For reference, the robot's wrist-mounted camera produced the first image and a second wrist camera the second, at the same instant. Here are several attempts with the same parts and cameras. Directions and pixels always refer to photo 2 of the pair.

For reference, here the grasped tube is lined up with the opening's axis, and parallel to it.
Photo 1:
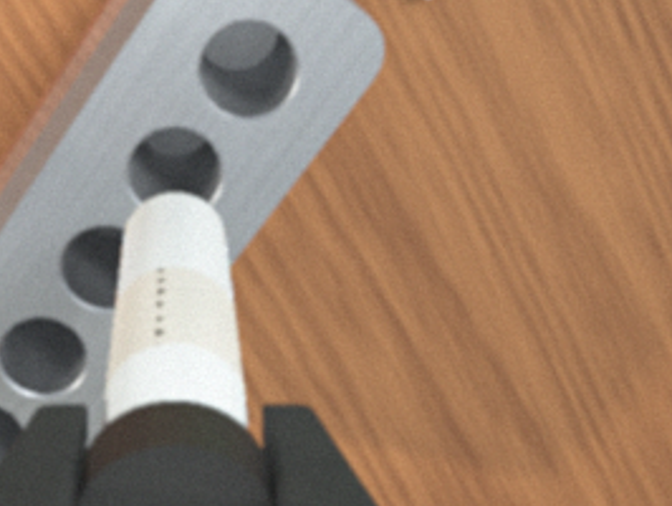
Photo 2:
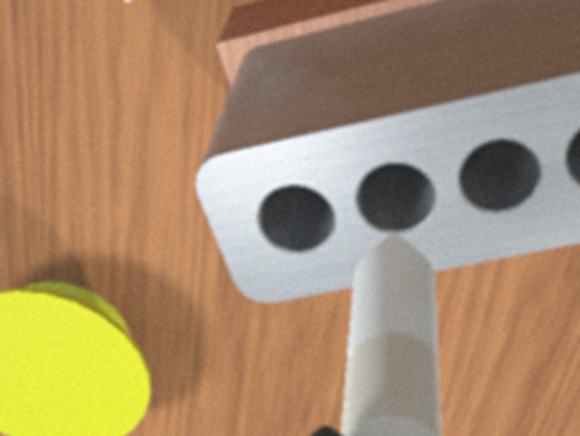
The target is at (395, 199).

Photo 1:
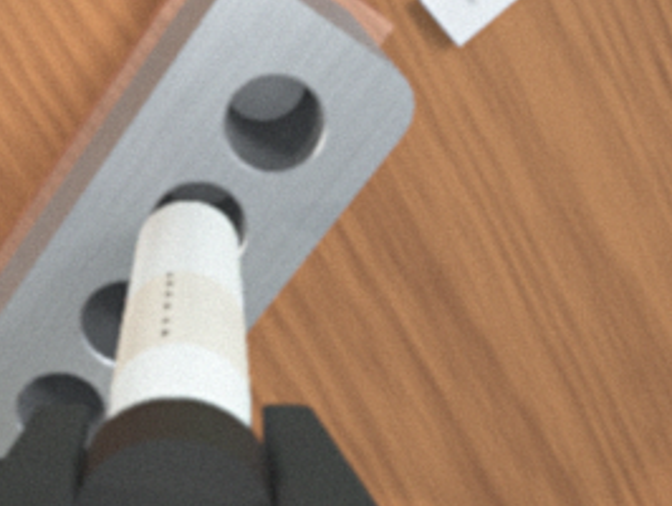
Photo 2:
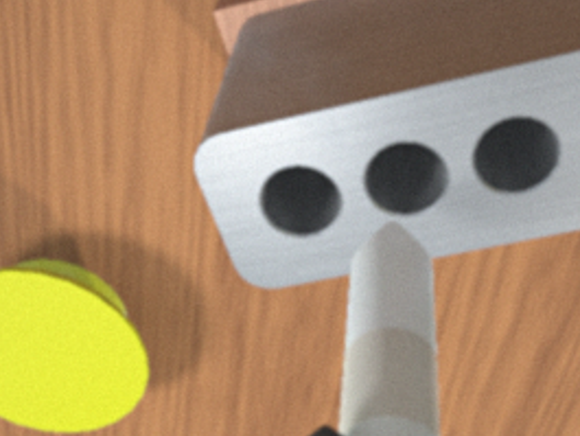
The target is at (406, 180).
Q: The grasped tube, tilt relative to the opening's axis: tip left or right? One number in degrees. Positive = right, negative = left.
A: 0
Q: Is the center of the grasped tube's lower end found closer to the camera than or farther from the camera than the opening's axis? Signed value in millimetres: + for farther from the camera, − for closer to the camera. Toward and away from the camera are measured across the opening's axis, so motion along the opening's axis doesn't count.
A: +5.0
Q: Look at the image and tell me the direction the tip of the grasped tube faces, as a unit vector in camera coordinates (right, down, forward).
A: [0.04, -0.66, 0.75]

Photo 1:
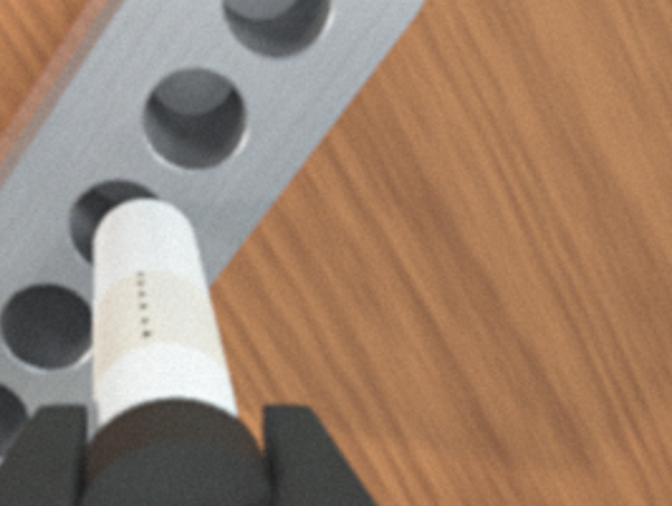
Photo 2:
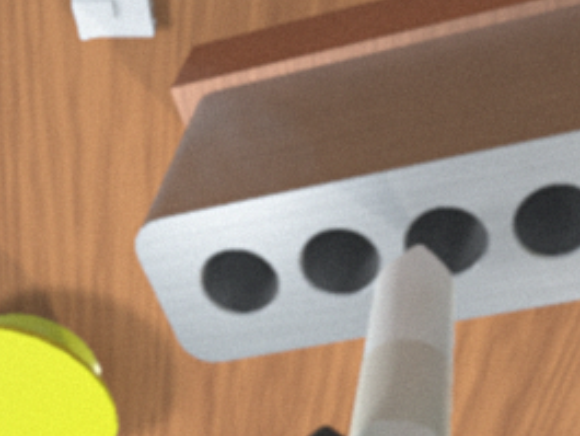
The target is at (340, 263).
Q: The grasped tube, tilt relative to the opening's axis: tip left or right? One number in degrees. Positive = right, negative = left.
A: +3
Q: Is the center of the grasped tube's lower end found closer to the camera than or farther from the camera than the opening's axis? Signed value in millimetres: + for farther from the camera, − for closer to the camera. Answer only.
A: -6.0
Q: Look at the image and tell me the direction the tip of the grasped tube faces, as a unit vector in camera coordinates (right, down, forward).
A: [0.11, -0.60, 0.79]

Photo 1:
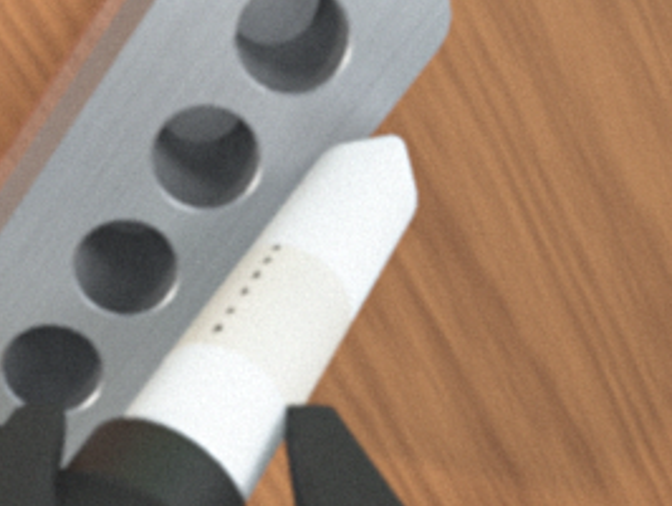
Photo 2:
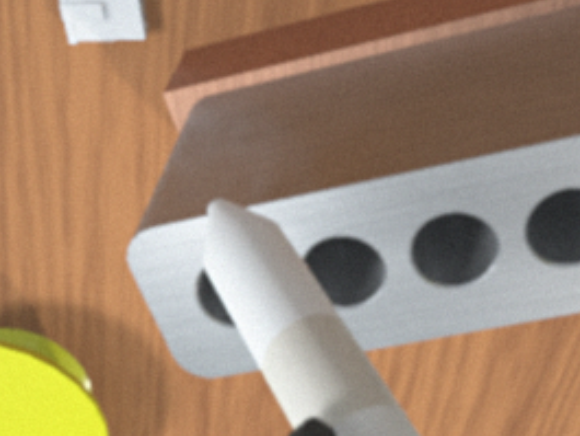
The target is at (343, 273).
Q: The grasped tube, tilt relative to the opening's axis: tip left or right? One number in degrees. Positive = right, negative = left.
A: -30
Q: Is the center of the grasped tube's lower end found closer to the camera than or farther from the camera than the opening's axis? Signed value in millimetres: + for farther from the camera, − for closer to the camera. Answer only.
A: -10.6
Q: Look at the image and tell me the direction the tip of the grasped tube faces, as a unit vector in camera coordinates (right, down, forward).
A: [-0.44, -0.67, 0.60]
